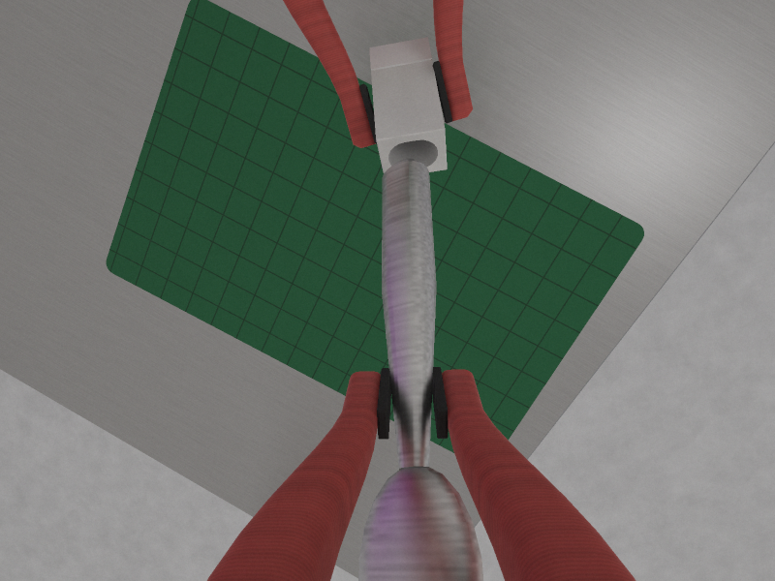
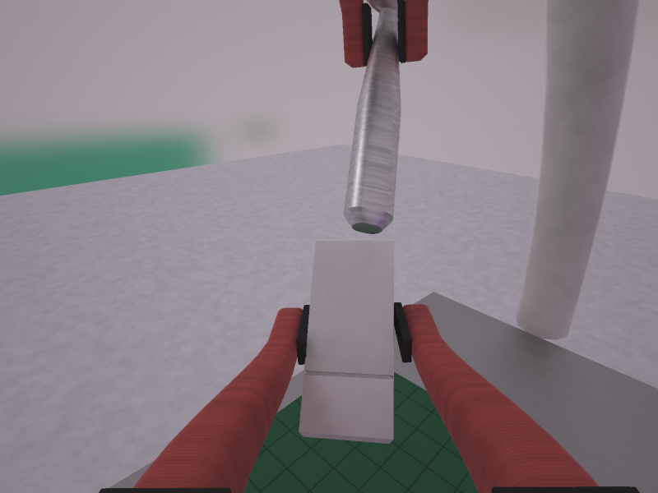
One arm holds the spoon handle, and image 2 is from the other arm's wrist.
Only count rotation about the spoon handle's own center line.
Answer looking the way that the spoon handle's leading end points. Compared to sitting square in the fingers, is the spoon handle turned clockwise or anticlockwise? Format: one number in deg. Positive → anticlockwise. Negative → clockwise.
27
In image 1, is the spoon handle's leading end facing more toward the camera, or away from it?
Away
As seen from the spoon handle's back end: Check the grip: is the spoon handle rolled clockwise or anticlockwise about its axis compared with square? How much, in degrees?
Anticlockwise, 27°
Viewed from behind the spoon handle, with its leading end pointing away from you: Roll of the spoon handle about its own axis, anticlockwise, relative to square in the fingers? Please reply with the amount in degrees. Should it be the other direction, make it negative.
27
